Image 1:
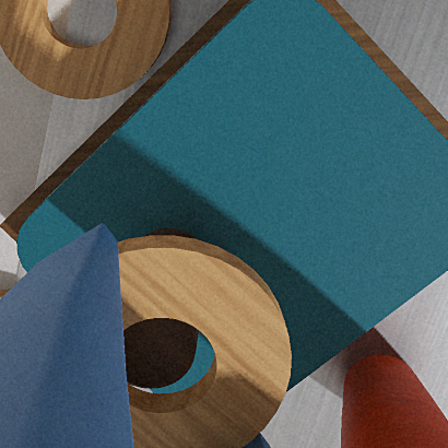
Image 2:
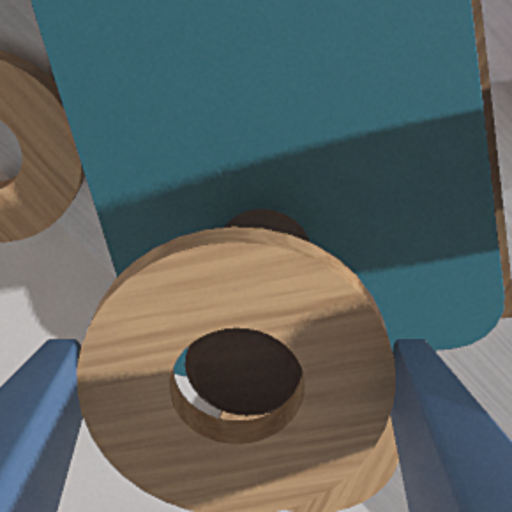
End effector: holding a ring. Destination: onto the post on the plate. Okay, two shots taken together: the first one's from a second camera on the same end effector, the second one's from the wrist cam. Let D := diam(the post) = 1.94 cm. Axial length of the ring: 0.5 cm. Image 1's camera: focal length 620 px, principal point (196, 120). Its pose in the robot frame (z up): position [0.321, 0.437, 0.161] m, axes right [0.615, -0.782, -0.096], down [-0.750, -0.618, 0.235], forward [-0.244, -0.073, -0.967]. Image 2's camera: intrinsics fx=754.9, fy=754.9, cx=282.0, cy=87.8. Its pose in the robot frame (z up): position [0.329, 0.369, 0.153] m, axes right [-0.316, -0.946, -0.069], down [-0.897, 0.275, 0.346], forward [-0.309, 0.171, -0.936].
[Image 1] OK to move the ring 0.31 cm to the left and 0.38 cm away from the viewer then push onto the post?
Not yet. Swing the ring's tail end 7° to the left, pivoting on its leading end. Then make that move, and push it straight on.
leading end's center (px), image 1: (162, 348)
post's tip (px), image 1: (144, 351)
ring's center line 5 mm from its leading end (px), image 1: (161, 366)
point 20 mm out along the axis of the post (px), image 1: (122, 425)
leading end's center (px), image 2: (238, 365)
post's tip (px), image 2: (242, 377)
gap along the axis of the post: 0.30 cm
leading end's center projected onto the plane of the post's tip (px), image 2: (240, 352)
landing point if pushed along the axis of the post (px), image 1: (164, 339)
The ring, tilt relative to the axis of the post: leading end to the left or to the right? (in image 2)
left
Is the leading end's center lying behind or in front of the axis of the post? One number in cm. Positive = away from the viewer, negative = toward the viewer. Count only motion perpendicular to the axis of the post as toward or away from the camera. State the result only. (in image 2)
-0.47
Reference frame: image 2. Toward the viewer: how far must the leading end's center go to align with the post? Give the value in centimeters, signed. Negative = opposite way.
-0.47
